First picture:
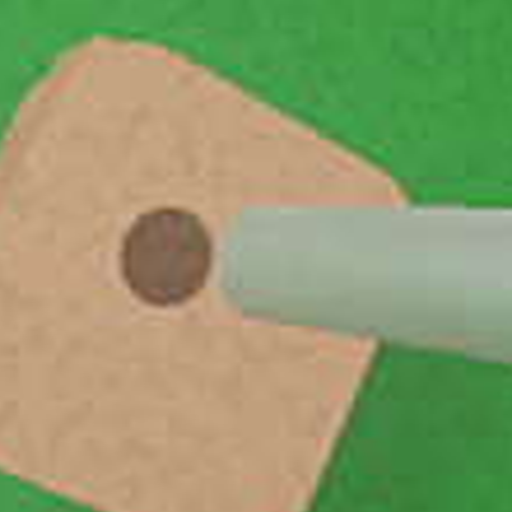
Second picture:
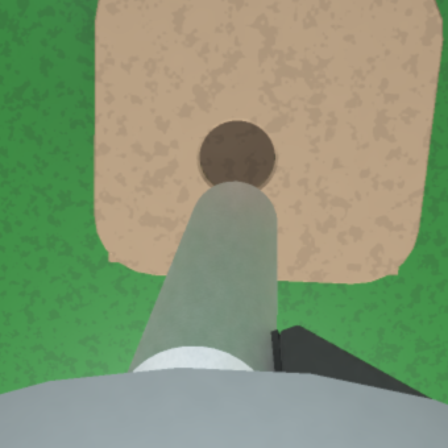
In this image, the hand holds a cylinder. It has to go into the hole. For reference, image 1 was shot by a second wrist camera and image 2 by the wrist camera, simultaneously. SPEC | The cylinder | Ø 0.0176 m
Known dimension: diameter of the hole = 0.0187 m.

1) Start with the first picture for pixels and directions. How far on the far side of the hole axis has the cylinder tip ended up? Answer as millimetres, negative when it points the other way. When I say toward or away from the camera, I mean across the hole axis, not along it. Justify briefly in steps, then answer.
The first picture: leading end at x=259, y=262, hole at x=170, y=257
The second picture: leading end at x=234, y=222, hole at x=237, y=158
Let g be the gap along the axis, d the offset away from the first picture's camera, and s the offset downward in the first picture
s ≈ -1.2 mm
In the first picture it looks 13.7 mm out along the axis: 0.3 g + 0.95 d + 0.01 s = 13.7
In the second picture it looks 13.0 mm out along the axis: 0.28 g - 0.93 d - 0.22 s = 13.0
Solving: g = 45.6 mm, d = 0.0 mm
So: 0.0

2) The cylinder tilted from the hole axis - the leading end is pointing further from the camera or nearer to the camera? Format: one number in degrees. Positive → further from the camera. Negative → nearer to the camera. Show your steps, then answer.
If it were straight, the cylinder would be seen about 22° from end-on
It's seen about 30° from end-on
Its tail end leans 30 - 22 = 8° further from the camera, so its leading end points nearer to the camera
So: -8
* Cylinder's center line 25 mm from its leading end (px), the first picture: x=350, y=270
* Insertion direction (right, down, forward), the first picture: [-0.38, 0.03, 0.93]
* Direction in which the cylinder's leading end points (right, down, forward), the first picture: [-0.51, 0.02, 0.86]
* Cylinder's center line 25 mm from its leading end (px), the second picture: x=228, y=251
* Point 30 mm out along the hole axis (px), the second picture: x=239, y=197
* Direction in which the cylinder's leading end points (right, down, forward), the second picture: [0.03, -0.24, 0.97]
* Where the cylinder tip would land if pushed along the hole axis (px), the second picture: x=232, y=159
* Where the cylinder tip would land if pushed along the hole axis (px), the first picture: x=171, y=251

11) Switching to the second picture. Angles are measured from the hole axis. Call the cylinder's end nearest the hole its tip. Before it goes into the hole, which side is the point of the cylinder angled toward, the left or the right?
It's angled toward the right.

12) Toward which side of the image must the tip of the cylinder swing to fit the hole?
Left
